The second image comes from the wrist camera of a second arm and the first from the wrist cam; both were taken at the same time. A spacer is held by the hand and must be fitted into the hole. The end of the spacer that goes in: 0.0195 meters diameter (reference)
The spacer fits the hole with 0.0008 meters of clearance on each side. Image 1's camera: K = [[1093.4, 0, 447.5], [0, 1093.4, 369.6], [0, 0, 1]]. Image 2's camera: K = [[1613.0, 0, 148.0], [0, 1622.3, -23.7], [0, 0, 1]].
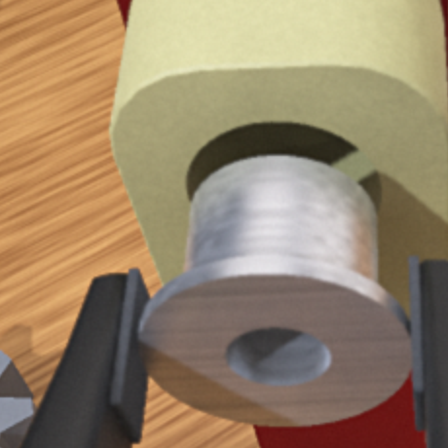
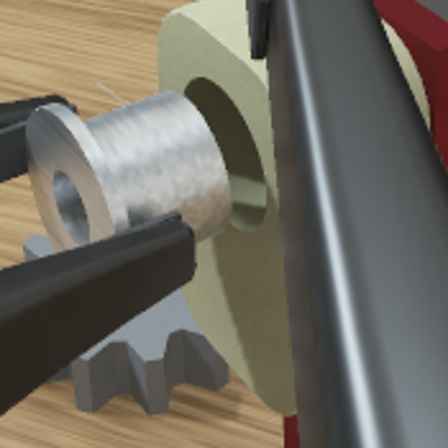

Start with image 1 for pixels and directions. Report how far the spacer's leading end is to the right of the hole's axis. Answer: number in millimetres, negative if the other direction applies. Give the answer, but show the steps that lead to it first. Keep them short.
Leading end at (284, 221), hole at (285, 193)
Gap along the axis ≈ 4.9 mm
Pushed straight in, it lands at (286, 187)
Its miss has a component of 0.9 px to the right
Scale that way ≈ 9.33 px/mm
Offset = 0.9 / 9.33 = 0.1 mm
Answer: 0.1
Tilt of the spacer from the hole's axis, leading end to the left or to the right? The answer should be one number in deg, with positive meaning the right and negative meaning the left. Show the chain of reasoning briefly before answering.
Leading end at (284, 221)
10 mm back along its center line: (281, 297)
If it were straight, that would be at (281, 297)
The difference has a component of 0.0 px to the left
At about 10.04 px/mm, that's 0.0 / 10.04 = 0.0 mm
Its back end leans asin(0.0 / 10) = 0° that way
Answer: 0
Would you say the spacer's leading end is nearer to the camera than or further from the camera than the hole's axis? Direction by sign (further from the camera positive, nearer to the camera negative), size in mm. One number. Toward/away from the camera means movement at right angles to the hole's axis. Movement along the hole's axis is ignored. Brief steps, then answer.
Image 1: leading end at (284, 221), hole at (285, 193)
Image 2: leading end at (191, 162), hole at (222, 154)
Let g be the gap along the axis, d the offset away from image 1's camera, and s the offset to the right in image 1
s ≈ 0.1 mm
In image 1 it looks 3.0 mm out along the axis: 0.74 g + 0.67 d = 3.0
In image 2 it looks -0.5 mm across the axis (down is positive): 0.65 d + 0.76 s = -0.5
Solving: g = 4.9 mm, d = -0.9 mm
Answer: -0.9
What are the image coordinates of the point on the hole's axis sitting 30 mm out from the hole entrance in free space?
(273, 431)
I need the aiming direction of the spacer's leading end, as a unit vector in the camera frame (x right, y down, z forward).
[-0.05, -0.83, 0.55]
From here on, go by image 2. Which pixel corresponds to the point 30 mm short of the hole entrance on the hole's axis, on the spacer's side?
(15, 235)
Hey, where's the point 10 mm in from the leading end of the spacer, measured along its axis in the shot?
(123, 188)
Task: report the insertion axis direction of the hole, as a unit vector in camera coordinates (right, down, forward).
[0.87, -0.29, 0.40]
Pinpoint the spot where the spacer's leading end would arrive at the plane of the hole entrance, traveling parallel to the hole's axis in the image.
(223, 149)
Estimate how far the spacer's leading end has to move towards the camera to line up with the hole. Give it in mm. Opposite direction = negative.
-0.7
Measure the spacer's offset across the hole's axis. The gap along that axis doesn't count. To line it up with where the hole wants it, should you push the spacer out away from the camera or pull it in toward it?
Push out
